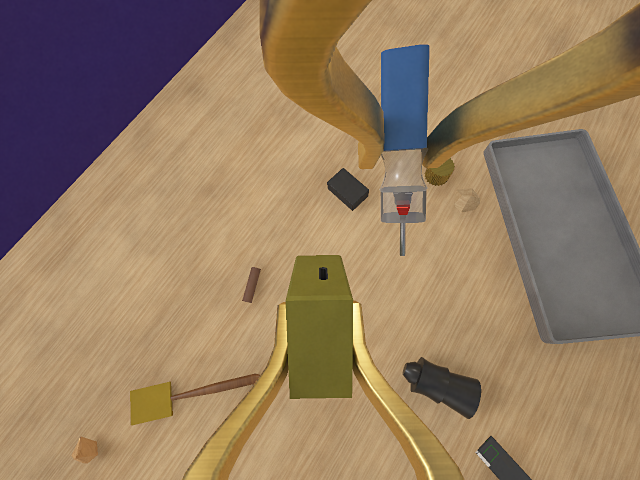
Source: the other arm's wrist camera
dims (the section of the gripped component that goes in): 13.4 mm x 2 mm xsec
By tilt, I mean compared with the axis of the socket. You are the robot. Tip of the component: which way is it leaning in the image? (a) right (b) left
a
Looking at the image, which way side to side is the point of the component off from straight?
Right
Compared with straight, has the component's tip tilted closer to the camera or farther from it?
Farther from the camera.
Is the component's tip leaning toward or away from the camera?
It's leaning away from the camera.
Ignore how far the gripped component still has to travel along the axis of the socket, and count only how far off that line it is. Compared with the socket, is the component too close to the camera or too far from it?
Too far
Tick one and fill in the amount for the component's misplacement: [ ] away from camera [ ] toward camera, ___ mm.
Away from camera, 6.7 mm
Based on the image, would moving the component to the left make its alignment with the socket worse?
No
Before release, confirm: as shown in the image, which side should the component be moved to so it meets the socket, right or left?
Left
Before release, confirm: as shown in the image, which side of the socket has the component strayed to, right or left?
Right
